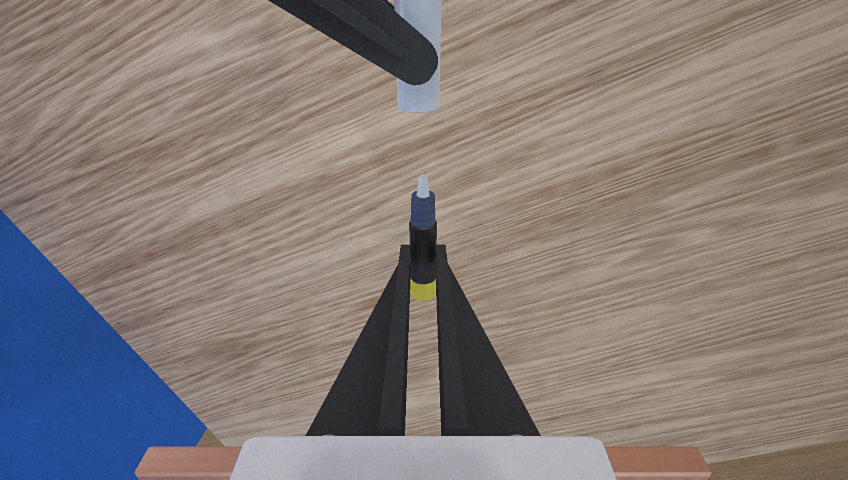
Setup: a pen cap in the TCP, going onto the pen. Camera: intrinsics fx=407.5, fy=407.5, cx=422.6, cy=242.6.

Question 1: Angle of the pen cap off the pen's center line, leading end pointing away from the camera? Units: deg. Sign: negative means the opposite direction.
0

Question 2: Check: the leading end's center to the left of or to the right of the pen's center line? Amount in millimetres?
left, 1.4 mm

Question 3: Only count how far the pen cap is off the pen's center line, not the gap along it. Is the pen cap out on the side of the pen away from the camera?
Yes
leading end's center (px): [418, 107]
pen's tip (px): [423, 176]
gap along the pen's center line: 21.0 mm
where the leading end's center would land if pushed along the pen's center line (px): [419, 169]
